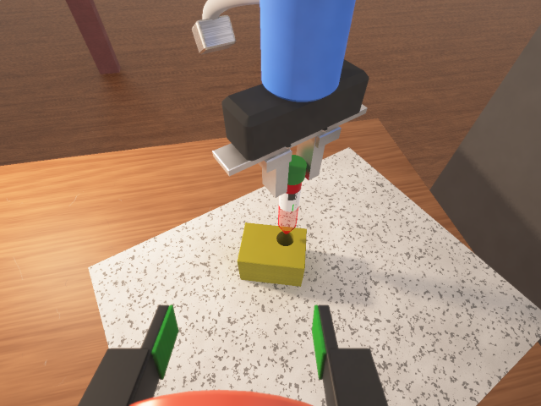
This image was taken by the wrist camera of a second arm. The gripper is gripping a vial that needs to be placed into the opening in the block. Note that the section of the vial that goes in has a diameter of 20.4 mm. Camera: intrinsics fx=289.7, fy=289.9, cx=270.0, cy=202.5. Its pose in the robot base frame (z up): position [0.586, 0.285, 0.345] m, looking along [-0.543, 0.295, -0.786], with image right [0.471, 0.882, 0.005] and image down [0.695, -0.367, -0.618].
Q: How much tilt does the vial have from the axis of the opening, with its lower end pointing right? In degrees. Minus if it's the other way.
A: 0
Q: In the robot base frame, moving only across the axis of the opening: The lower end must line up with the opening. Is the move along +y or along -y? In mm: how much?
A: -y, 1 mm
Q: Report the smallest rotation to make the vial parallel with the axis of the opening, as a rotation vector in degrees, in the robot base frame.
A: [0, 0, 0]
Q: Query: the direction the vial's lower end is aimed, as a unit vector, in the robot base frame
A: [0.00, 0.00, -1.00]
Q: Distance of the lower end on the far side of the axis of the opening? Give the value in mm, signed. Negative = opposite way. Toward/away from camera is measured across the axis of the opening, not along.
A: 2
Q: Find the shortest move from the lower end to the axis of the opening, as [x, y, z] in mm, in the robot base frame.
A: [1.0, -1.2, 0.0]
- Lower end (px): (286, 232)
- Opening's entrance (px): (285, 238)
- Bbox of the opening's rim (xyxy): [276, 230, 294, 246]
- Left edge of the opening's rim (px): (276, 237)
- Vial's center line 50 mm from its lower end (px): (288, 205)
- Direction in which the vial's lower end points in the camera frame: [-0.01, 0.62, 0.79]
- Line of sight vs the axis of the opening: 31°
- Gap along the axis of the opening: 11 mm
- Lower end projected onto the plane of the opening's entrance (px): (285, 237)
